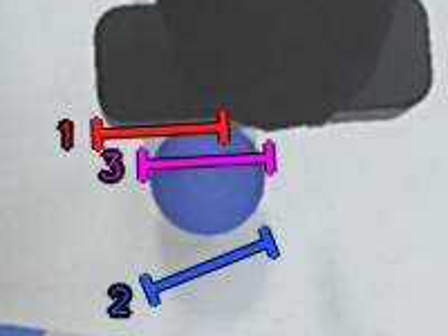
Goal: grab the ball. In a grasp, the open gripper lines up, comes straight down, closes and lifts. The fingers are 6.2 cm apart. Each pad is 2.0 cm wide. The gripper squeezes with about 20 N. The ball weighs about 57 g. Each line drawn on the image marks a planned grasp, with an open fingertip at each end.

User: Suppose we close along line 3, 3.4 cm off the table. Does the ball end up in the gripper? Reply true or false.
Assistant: true
